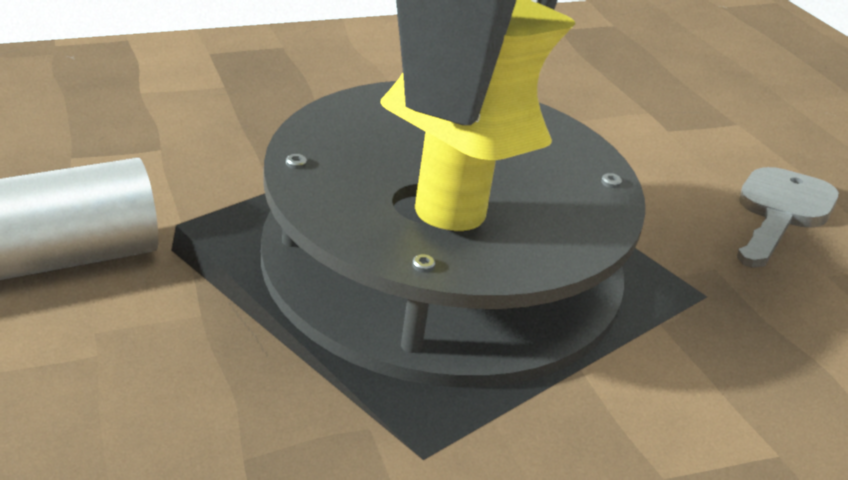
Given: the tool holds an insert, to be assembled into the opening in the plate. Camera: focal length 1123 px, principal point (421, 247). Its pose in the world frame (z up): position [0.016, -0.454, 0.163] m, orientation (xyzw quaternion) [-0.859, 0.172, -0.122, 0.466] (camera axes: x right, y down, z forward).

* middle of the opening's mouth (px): (427, 203)
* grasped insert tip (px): (450, 213)
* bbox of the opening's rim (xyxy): [392, 183, 462, 224]
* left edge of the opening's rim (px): (392, 198)
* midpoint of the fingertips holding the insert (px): (470, 92)
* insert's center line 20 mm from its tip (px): (462, 134)
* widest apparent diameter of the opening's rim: 70 px
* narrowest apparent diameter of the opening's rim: 40 px
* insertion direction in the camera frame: [-0.11, 0.80, 0.59]
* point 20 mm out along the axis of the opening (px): (437, 130)
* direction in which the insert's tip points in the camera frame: [-0.13, 0.86, 0.49]
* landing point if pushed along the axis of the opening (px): (449, 220)
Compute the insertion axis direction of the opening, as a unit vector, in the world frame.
[-0.03, 0.10, -0.99]
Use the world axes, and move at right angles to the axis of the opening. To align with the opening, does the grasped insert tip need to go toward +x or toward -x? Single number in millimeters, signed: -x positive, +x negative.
+2
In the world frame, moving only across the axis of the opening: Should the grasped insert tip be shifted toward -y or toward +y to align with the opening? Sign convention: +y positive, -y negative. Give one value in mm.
+8
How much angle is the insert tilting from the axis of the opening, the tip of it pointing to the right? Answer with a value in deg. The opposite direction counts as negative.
0
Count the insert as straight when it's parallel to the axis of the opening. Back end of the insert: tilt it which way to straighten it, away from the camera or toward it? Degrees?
Toward the camera, 7°
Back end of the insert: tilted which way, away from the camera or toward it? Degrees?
Away from the camera, 7°
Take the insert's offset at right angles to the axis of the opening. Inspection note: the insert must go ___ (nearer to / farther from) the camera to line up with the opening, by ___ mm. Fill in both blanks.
Farther from, 6 mm
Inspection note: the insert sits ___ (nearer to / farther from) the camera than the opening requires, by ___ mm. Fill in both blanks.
Nearer to, 6 mm
